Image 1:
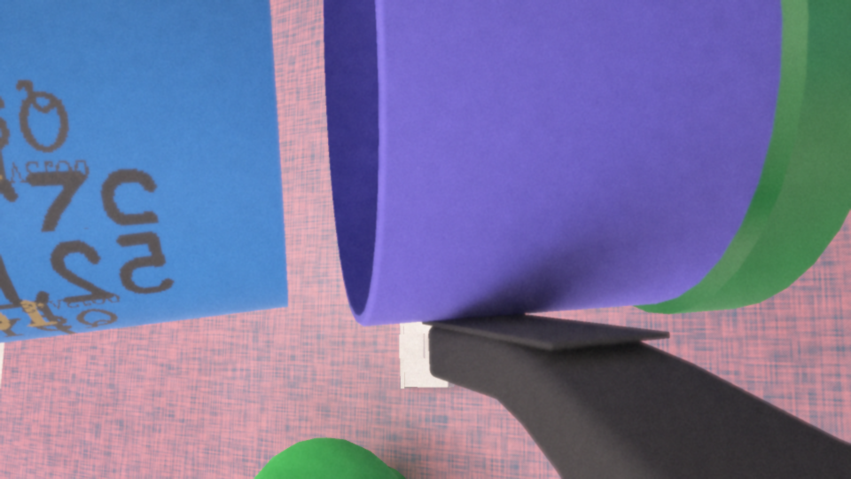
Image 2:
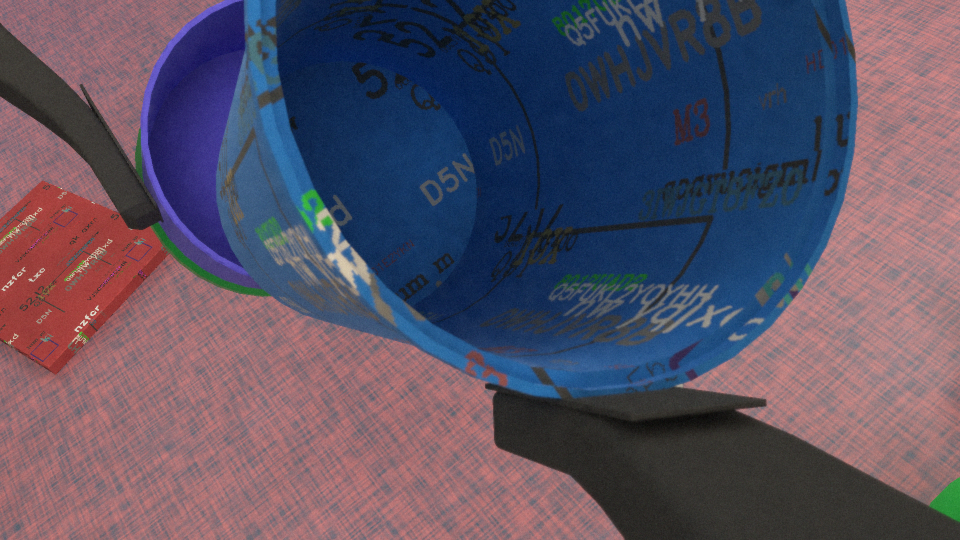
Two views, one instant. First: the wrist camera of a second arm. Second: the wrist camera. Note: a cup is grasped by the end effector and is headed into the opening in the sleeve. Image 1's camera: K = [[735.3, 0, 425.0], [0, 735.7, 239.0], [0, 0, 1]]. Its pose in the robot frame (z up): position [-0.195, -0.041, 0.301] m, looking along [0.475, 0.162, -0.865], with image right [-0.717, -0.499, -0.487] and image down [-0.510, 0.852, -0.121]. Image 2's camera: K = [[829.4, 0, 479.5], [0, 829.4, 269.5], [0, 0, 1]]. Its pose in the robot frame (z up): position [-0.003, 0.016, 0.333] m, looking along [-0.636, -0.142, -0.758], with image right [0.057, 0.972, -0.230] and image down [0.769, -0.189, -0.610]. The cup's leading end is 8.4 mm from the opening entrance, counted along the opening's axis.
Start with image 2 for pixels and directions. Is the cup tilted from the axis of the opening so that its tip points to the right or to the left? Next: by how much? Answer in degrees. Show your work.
Tip at x=355, y=190
50 mm back along its center line: x=441, y=143
If it were straight, that would be at x=437, y=143
The difference has a component of 4.0 px to the right
At about 6.67 px/mm, that's 4.0 / 6.67 = 0.6 mm
Its rear end leans asin(0.6 / 50) = 1° that way, so its tip points to the left
Answer: left, 1°
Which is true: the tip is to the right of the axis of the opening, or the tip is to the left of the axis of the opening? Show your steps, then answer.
Tip at x=355, y=190, opening at x=301, y=136
Gap along the axis ≈ 8.4 mm
Pushed straight in, it lands at x=346, y=195
Its miss has a component of 45.3 px to the right
Scale that way ≈ 4.86 px/mm
Offset = 45.3 / 4.86 = 9.3 mm
Answer: right
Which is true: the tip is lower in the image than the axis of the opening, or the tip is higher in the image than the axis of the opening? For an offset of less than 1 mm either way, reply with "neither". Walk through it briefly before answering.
Tip at x=355, y=190, opening at x=301, y=136
Gap along the axis ≈ 8.4 mm
Pushed straight in, it lands at x=346, y=195
Its miss has a component of 56.4 px toward the bottom of the picture
Scale that way ≈ 4.82 px/mm
Offset = 56.4 / 4.82 = 11.7 mm
Answer: lower
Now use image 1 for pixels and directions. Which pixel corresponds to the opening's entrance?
x=343, y=80
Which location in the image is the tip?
x=275, y=119
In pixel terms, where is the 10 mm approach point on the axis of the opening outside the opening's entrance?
x=261, y=81
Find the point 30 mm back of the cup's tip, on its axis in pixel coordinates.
x=47, y=127
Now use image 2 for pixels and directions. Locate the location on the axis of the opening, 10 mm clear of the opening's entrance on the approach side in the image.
x=310, y=126
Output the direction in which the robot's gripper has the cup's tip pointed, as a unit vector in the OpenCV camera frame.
[-0.38, 0.05, 0.92]
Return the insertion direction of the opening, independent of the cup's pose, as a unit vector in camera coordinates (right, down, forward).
[-0.37, 0.04, 0.93]
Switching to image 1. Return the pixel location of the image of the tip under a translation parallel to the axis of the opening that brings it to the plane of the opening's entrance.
x=335, y=118
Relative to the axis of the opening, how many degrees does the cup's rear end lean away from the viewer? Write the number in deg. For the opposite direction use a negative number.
0
